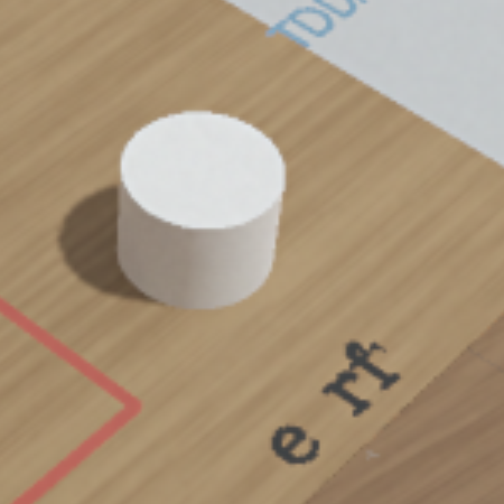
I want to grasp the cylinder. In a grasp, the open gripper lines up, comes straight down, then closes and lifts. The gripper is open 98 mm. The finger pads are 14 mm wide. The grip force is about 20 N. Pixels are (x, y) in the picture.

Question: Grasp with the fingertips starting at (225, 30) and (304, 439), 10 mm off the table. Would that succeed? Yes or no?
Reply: Yes
